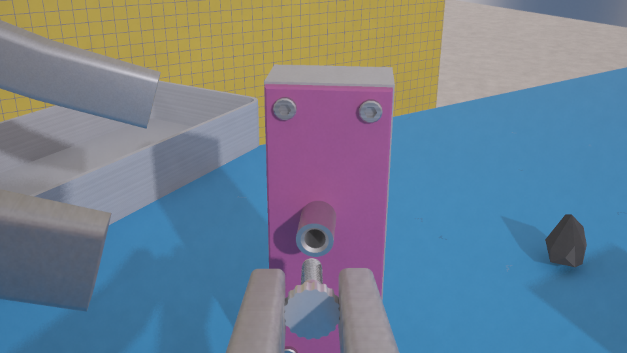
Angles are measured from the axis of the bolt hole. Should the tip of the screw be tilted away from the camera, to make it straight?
No

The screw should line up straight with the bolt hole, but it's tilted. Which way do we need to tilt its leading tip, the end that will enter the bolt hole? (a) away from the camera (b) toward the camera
b

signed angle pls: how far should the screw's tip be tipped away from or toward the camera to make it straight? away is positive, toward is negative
-5°

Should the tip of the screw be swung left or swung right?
It should be swung right.

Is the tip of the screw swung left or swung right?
It's swung left.

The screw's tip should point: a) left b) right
b
